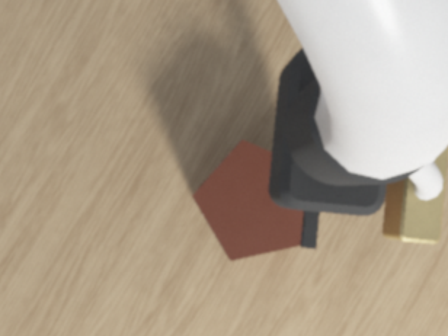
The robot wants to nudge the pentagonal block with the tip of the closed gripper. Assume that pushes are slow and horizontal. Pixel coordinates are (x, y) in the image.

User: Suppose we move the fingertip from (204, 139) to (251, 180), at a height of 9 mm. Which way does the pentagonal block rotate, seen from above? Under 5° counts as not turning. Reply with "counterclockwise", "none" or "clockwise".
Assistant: clockwise
